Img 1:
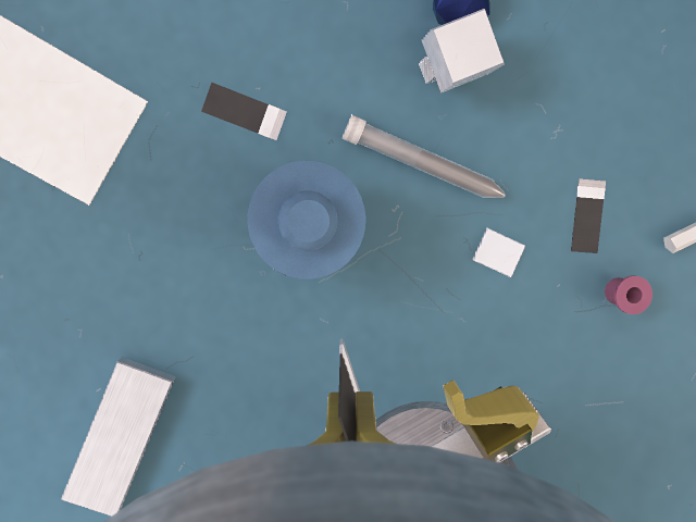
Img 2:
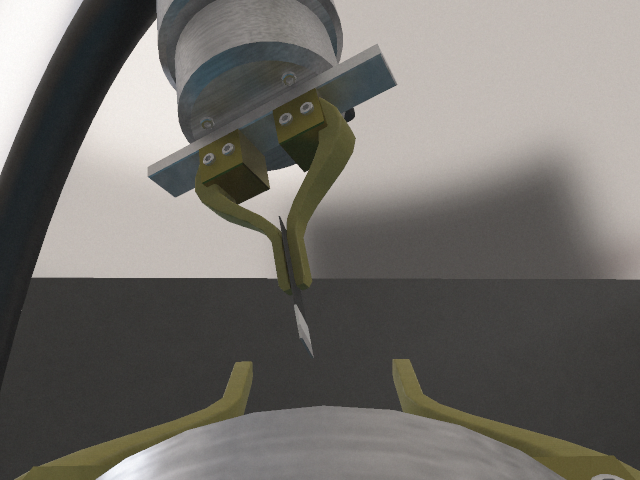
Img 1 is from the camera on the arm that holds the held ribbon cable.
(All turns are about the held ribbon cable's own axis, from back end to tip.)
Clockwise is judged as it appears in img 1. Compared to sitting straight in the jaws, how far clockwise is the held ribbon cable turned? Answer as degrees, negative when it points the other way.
-16
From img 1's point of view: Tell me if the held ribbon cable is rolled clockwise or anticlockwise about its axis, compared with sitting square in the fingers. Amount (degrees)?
16° anticlockwise
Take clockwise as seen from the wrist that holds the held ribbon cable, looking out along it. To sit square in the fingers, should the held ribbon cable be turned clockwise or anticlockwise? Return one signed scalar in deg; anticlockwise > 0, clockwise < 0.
-16
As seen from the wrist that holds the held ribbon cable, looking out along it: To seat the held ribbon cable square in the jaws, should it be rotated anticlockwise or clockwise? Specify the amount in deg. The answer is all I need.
16° clockwise
